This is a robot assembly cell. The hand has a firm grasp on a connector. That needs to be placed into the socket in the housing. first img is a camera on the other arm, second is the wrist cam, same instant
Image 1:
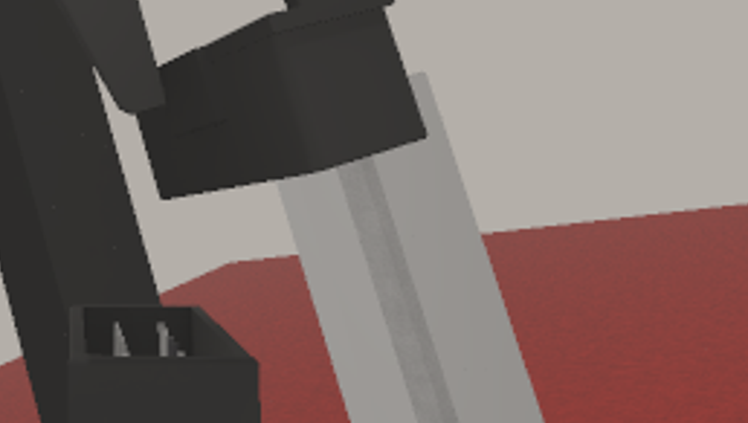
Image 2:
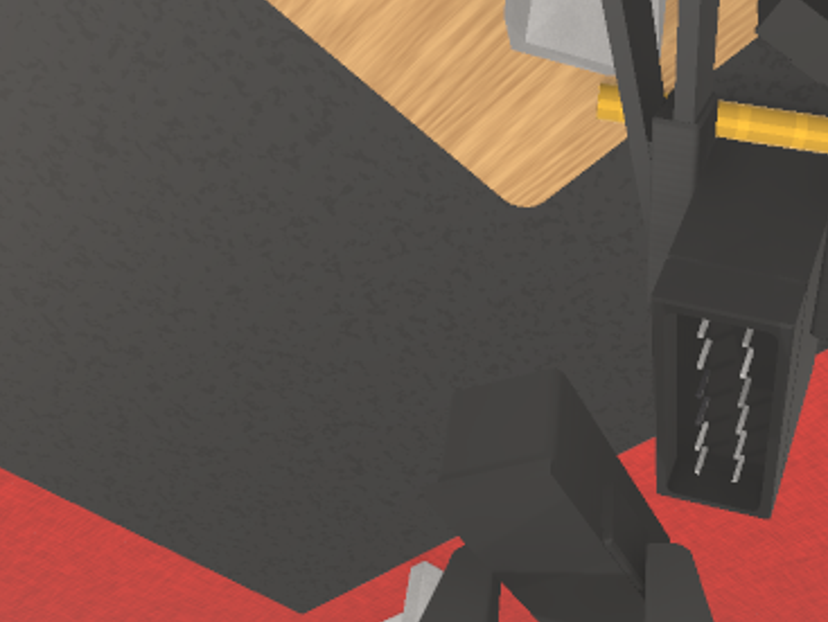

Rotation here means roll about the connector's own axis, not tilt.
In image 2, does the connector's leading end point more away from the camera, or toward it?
away

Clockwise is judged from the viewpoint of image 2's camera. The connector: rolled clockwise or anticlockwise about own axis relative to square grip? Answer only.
anticlockwise
